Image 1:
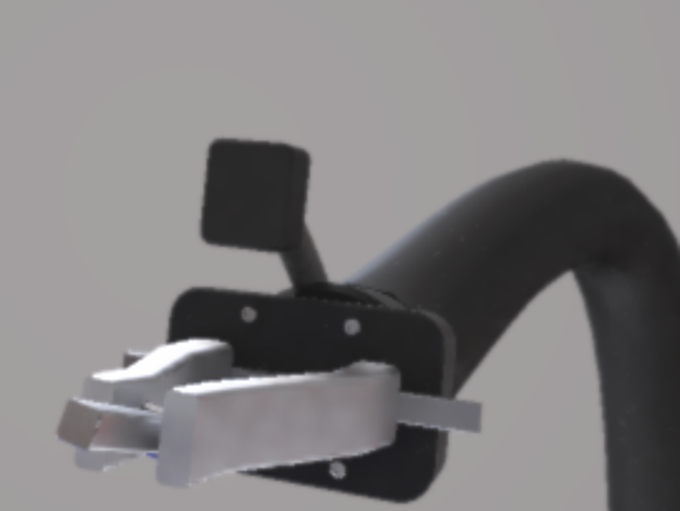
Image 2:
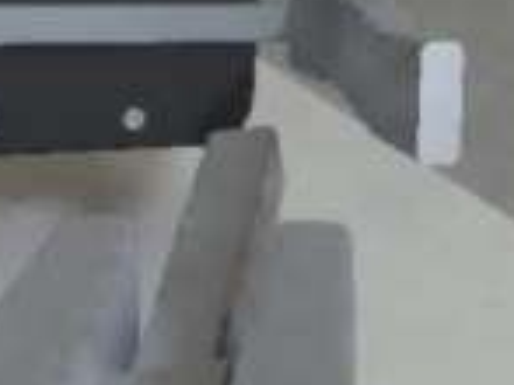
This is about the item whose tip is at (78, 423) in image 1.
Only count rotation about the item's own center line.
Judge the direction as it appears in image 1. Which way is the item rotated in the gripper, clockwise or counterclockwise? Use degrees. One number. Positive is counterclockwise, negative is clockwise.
-10.1
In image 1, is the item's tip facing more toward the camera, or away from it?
Toward
